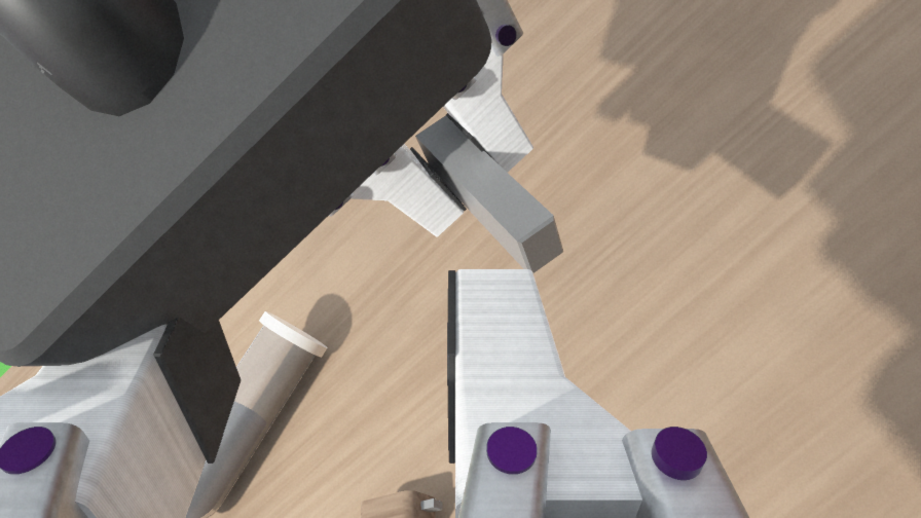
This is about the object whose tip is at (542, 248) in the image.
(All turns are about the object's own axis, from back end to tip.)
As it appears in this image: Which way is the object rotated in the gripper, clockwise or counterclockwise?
Clockwise
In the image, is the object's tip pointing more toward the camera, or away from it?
Toward
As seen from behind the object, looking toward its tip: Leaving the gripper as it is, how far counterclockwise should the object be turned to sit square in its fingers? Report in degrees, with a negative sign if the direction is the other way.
-14.2
